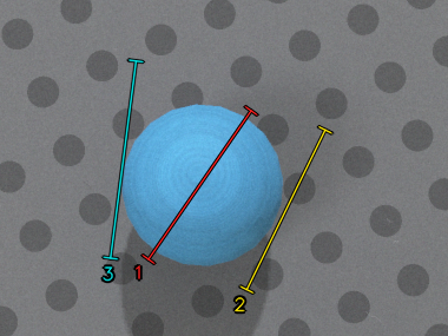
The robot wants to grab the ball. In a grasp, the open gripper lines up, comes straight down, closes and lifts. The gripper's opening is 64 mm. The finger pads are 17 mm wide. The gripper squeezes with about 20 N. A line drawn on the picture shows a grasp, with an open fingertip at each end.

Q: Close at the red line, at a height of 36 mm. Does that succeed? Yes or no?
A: Yes
